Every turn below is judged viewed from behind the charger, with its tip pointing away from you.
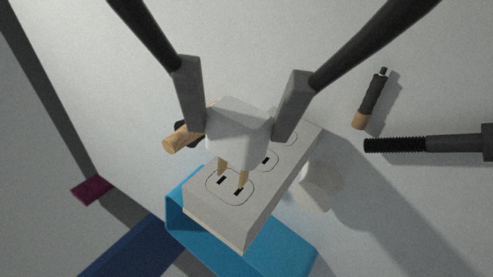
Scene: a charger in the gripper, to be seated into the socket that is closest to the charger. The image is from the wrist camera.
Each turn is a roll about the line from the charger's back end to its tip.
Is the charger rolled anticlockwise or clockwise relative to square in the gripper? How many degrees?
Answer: 30° clockwise
